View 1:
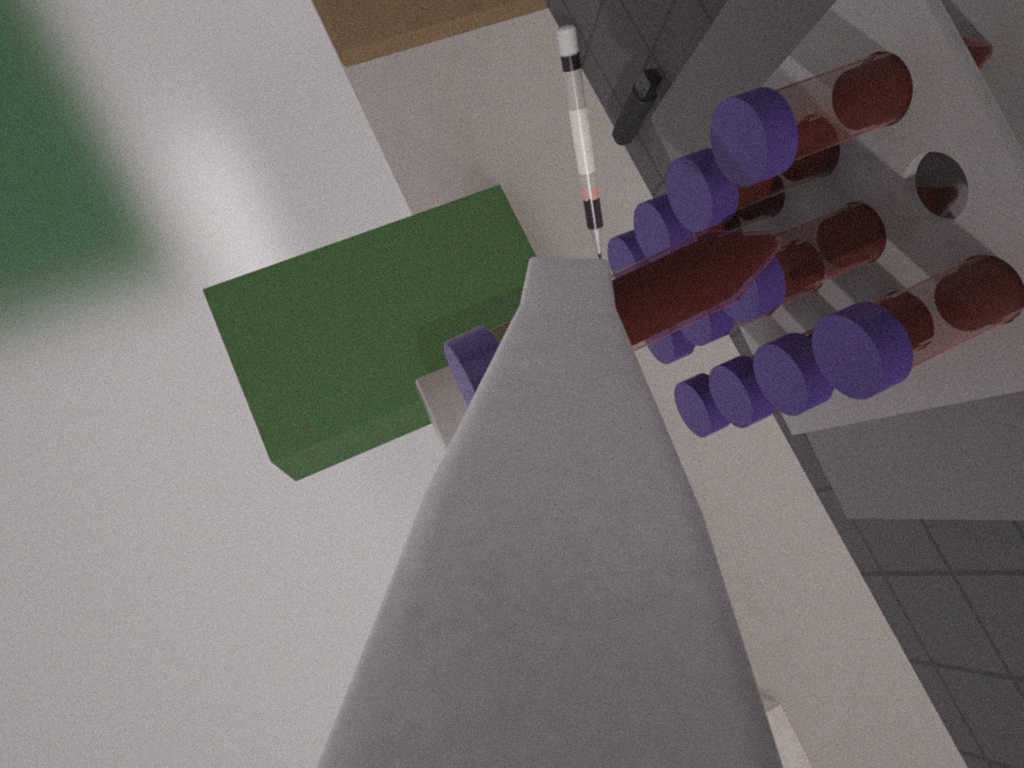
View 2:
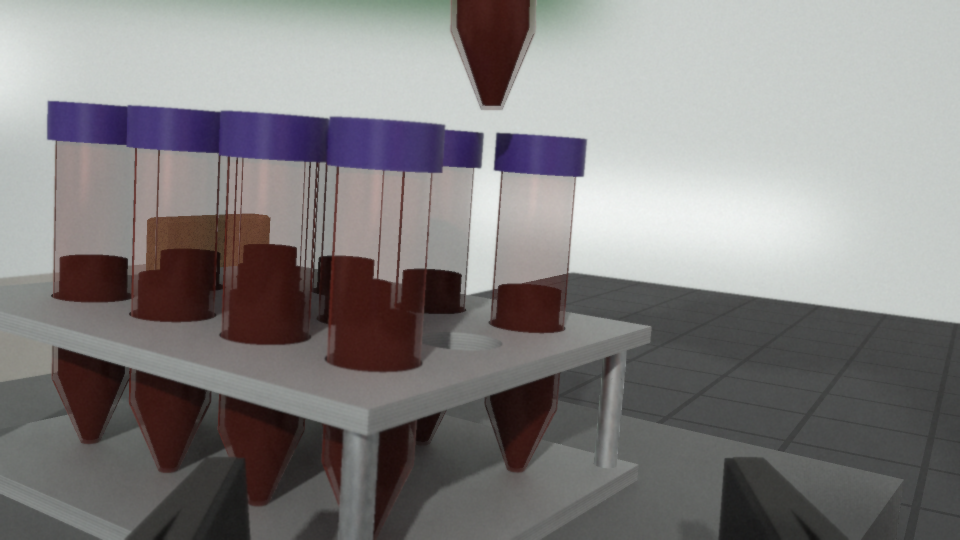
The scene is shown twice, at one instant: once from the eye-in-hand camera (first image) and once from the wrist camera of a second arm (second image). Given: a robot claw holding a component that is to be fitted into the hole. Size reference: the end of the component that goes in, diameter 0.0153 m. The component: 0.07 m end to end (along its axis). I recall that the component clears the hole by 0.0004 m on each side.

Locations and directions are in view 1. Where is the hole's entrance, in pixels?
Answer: (934,188)
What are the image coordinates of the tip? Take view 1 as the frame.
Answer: (775,240)
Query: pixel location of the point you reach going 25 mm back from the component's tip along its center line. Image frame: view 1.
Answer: (671,289)
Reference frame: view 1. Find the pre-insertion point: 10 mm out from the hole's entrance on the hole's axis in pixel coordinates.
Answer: (898,203)
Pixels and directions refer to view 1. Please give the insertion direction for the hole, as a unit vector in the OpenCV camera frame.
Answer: [0.90, -0.38, 0.23]
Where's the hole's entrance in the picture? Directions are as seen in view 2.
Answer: (459,340)
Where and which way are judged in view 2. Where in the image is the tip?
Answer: (491,110)
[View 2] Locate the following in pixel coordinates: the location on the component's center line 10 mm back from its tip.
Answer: (492,53)
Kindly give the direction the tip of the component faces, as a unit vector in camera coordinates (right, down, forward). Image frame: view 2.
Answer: [-0.01, 0.99, 0.14]
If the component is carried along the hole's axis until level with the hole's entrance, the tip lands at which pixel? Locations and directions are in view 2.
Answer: (475,340)
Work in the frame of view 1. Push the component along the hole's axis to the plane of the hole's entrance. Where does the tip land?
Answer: (935,174)
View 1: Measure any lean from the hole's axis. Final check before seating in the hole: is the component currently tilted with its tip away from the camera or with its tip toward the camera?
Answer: It is tilted with its tip 2° toward the camera.
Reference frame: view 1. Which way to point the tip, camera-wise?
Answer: Away from the camera.
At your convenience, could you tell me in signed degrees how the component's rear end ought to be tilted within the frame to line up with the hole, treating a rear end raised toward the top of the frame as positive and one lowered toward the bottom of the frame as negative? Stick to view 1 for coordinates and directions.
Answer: +3°
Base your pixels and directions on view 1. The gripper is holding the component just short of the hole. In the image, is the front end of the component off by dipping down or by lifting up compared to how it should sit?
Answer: up
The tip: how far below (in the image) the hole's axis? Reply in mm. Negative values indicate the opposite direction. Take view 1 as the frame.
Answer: -2.8
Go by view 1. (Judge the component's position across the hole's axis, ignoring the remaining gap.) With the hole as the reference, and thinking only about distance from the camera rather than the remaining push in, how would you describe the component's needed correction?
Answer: Further from the camera
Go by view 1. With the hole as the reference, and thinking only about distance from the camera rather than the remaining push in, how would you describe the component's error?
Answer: Closer to the camera than the target
